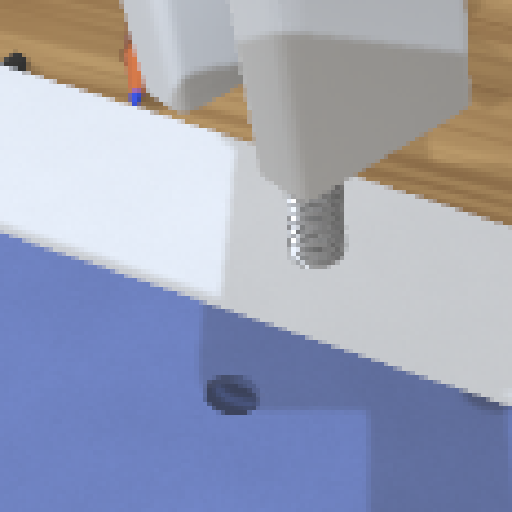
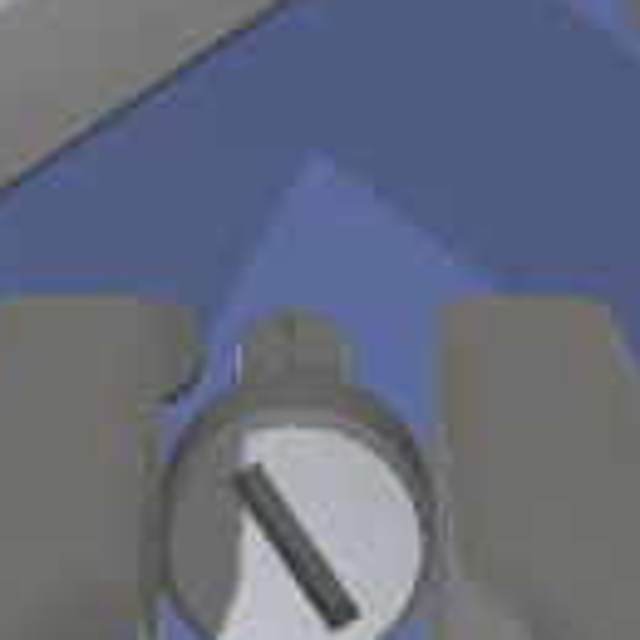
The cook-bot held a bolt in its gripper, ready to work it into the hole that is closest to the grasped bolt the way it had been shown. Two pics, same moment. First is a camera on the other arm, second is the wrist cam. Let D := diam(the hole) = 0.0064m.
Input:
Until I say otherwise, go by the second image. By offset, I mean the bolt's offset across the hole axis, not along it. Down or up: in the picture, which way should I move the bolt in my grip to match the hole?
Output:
down
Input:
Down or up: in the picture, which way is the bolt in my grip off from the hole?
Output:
up
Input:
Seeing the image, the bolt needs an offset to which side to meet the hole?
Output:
The left
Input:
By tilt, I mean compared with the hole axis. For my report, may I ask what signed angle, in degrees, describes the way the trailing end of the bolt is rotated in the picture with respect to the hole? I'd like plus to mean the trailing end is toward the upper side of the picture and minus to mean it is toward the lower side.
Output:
-4°
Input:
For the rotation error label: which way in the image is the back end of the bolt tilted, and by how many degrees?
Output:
Left, 9°
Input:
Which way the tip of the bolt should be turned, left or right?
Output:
It should be turned to the left.
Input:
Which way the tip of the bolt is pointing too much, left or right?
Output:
It points too much to the right.
